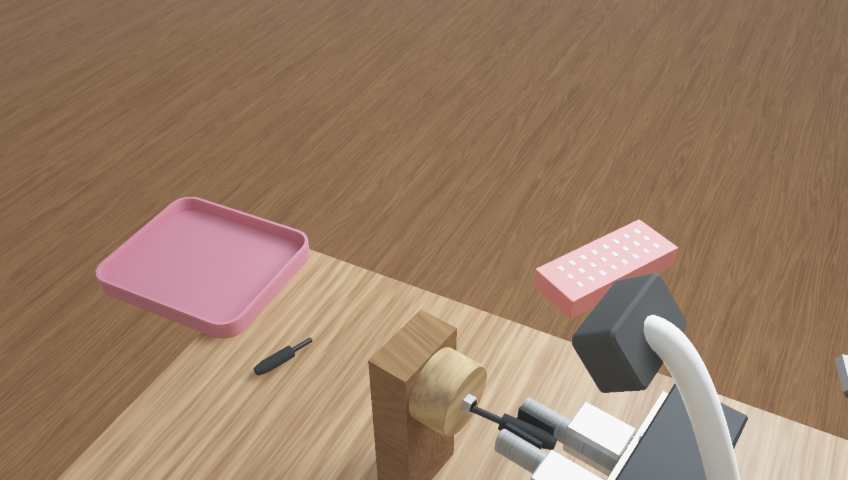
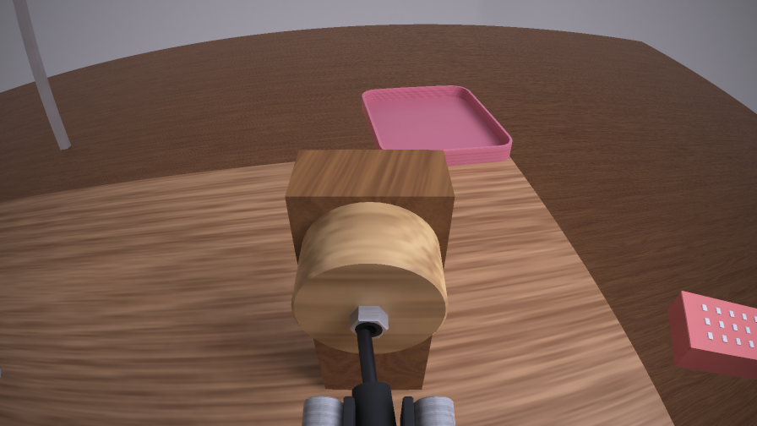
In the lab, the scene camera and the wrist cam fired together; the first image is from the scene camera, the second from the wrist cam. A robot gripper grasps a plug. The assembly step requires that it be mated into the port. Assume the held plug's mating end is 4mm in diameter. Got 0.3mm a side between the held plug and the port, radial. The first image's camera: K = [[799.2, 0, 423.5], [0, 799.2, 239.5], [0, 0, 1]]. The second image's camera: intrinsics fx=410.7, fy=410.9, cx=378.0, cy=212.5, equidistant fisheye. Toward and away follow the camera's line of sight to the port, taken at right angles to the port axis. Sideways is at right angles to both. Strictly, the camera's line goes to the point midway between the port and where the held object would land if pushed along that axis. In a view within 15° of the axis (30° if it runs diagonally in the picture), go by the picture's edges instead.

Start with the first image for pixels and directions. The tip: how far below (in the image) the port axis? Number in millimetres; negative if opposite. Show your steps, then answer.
Tip at (472, 408), port at (473, 406)
Gap along the axis ≈ 0.3 mm
Pushed straight in, it lands at (471, 408)
Its miss has a component of 2.4 px toward the bottom of the picture
Scale that way ≈ 1.83 px/mm
Offset = 2.4 / 1.83 = 1.3 mm
So: 1.3

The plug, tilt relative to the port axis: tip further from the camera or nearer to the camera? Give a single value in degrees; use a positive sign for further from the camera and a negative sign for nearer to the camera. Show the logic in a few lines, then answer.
Tip at (472, 408)
30 mm back along its center line: (522, 430)
If it were straight, that would be at (519, 434)
The difference has a component of 1.2 px further from the camera
At about 0.49 px/mm, that's 1.2 / 0.49 = 2.4 mm
Its tail end leans asin(2.4 / 30) = 5° that way, so its tip points nearer to the camera
So: -5

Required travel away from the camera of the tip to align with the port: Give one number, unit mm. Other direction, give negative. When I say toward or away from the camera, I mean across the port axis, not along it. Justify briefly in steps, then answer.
The first image: tip at (472, 408), port at (473, 406)
The second image: tip at (363, 331), port at (368, 330)
Let g be the gap along the axis, d the offset away from the first image's camera, and s the offset downward in the first image
s ≈ 1.3 mm
In the first image it looks 0.1 mm out along the axis: 0.95 g + 0.32 d = 0.1
In the second image it looks -1.4 mm across the axis (right is positive): 0.58 d - 0.82 s = -1.4
Solving: g = 0.3 mm, d = -0.6 mm
So: 0.6
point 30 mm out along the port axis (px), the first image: (519, 432)
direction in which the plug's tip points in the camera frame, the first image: [-0.87, -0.32, 0.37]
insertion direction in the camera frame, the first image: [-0.81, -0.38, 0.45]
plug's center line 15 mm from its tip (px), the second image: (369, 379)
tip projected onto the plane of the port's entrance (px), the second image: (363, 330)

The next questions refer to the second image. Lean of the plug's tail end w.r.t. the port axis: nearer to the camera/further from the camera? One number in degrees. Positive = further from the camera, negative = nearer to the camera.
1

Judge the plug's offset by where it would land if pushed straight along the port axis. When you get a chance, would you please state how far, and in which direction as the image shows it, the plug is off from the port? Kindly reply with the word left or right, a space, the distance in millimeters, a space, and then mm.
left 1.4 mm
